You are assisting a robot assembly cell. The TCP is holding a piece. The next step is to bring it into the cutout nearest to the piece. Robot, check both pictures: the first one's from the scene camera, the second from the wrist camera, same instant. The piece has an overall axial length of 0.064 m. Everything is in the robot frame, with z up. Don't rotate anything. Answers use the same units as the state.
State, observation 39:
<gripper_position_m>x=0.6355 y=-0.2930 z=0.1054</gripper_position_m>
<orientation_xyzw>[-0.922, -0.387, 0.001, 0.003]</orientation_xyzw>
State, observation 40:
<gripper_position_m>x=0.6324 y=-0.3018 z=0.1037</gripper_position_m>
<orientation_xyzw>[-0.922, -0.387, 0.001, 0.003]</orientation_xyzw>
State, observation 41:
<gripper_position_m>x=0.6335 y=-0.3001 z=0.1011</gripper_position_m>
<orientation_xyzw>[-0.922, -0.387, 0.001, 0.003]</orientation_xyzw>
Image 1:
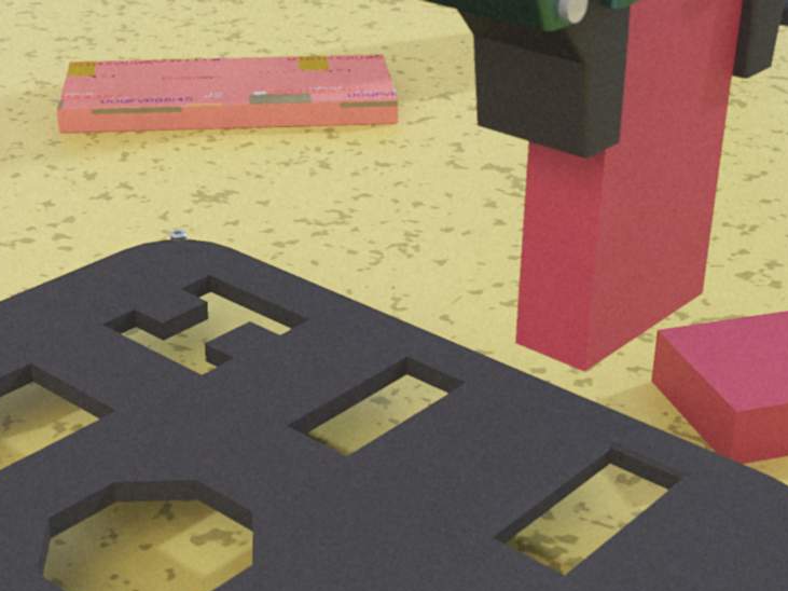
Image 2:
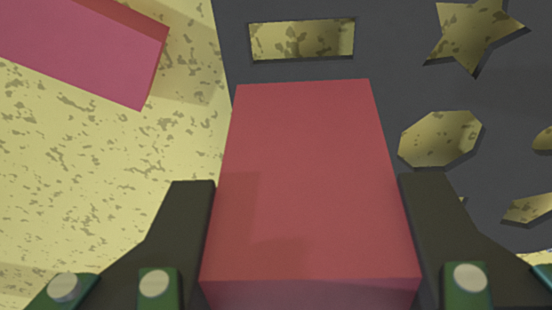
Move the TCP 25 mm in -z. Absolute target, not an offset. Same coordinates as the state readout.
x=0.6335 y=-0.3001 z=0.0761
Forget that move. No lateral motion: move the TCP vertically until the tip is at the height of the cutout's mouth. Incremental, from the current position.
x=0.0000 y=0.0000 z=-0.0403
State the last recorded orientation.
[-0.922, -0.387, 0.001, 0.003]
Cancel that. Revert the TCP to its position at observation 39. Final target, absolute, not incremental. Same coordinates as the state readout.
x=0.6355 y=-0.2930 z=0.1054
